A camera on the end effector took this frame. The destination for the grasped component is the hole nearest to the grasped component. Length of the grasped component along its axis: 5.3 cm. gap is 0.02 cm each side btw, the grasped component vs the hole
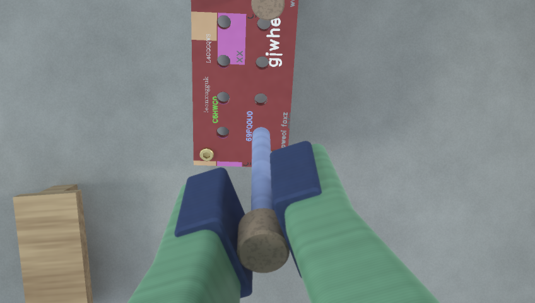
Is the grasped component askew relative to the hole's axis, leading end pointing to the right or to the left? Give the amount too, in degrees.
0.0 degrees

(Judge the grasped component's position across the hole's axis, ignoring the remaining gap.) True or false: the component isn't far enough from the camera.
False

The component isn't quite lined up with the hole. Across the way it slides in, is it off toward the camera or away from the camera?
away

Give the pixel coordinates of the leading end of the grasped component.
(261, 134)

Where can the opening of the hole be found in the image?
(262, 63)

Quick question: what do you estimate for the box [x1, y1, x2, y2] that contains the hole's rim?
[255, 56, 269, 69]

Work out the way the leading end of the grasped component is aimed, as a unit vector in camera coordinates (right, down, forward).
[-0.02, -0.44, 0.90]

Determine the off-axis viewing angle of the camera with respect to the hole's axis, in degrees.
16.6
